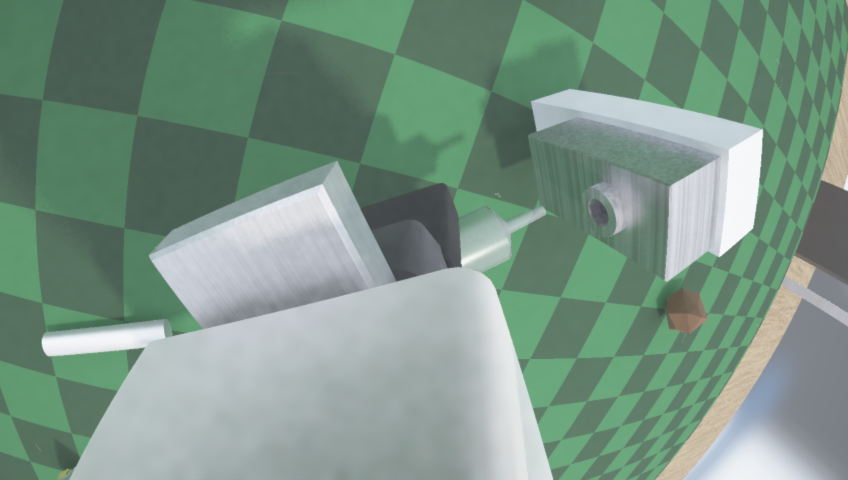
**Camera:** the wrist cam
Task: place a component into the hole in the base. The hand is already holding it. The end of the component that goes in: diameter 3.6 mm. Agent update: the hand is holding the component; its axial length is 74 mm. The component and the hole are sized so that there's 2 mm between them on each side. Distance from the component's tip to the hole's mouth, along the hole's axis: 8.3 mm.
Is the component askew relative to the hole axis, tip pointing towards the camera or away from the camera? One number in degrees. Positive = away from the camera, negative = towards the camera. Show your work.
Tip at (543, 209)
20 mm back along its center line: (476, 242)
If it were straight, that would be at (478, 240)
The difference has a component of 2.9 px away from the camera
At about 1.19 px/mm, that's 2.9 / 1.19 = 2.4 mm
Its back end leans asin(2.4 / 20) = 7° that way, so its tip points towards the camera
So: -7

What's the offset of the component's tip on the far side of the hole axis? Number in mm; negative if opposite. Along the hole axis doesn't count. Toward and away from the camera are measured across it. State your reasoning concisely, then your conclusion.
Tip at (543, 209), hole at (598, 212)
Gap along the axis ≈ 8.3 mm
Pushed straight in, it lands at (566, 198)
Its miss has a component of 21.9 px away from the camera
Scale that way ≈ 2.03 px/mm
Offset = 21.9 / 2.03 = 10.8 mm
So: 10.8

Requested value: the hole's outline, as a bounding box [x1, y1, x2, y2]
[588, 198, 608, 227]

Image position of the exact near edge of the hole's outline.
(606, 209)

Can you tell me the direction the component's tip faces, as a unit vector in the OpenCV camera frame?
[0.90, -0.43, 0.06]

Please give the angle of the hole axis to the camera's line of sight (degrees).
56
